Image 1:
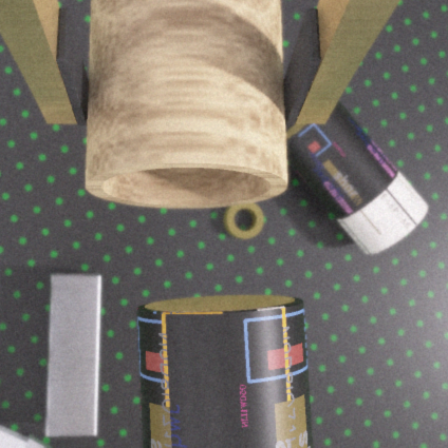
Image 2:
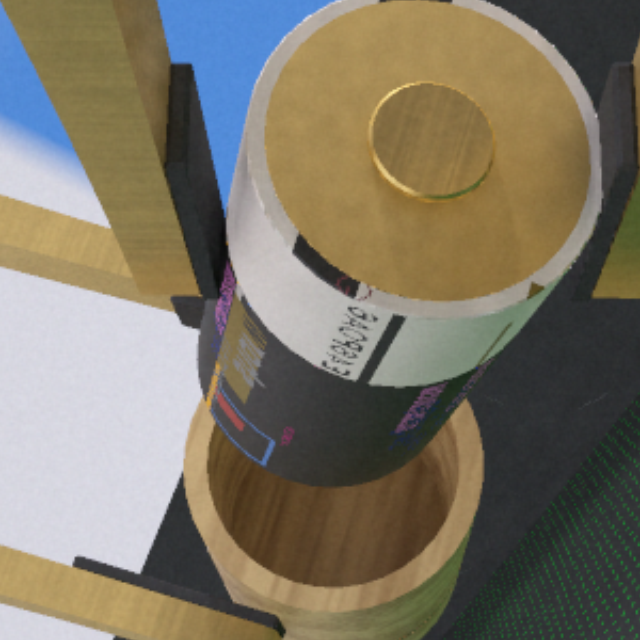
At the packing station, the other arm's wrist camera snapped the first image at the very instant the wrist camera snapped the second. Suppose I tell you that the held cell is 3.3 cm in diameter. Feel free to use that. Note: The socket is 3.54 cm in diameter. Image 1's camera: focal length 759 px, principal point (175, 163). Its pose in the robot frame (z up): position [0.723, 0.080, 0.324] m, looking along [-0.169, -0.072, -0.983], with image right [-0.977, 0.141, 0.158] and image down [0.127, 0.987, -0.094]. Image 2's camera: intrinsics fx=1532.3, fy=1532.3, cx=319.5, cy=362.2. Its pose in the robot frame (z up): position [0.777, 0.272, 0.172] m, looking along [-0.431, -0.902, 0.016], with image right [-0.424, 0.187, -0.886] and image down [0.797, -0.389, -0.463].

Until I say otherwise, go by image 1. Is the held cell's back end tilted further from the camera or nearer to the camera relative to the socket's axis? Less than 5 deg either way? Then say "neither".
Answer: further

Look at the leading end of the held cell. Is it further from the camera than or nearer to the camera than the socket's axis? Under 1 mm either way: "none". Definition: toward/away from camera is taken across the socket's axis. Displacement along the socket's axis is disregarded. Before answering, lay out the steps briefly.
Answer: Image 1: leading end at (219, 302), socket at (186, 188)
Image 2: leading end at (327, 361), socket at (333, 462)
Let g be the gap along the axis, d the offset away from image 1's camera, and s the offset to the right in image 1
s ≈ 6.5 mm
In image 1 it looks 22.6 mm out along the axis: 0.97 g + 0.22 d = 22.6
In image 2 it looks 0.3 mm across the axis (right is positive): 0.94 d + 0.34 s = 0.3
Solving: g = 23.8 mm, d = -2.0 mm
Answer: nearer

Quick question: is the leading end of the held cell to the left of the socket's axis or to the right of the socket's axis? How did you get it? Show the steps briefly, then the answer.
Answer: Leading end at (219, 302), socket at (186, 188)
Gap along the axis ≈ 23.7 mm
Pushed straight in, it lands at (217, 186)
Its miss has a component of 31.4 px to the right
Scale that way ≈ 4.82 px/mm
Offset = 31.4 / 4.82 = 6.5 mm
Answer: right

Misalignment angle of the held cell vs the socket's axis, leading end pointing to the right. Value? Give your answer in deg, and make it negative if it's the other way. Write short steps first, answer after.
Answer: Leading end at (219, 302)
20 mm back along its center line: (225, 405)
If it were straight, that would be at (220, 407)
The difference has a component of 4.7 px to the right
At about 5.17 px/mm, that's 4.7 / 5.17 = 0.9 mm
Its back end leans asin(0.9 / 20) = 3° that way, so its leading end points to the left
Answer: -3

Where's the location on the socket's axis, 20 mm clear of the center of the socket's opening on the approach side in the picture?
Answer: (186, 284)

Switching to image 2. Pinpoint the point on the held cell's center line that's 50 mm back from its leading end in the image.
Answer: (405, 196)

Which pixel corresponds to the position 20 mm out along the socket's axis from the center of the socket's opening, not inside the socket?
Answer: (329, 421)

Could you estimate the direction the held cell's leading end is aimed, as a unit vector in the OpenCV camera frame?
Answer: [-0.15, 0.31, 0.94]

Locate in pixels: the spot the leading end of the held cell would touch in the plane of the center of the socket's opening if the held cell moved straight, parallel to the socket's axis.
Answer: (331, 415)
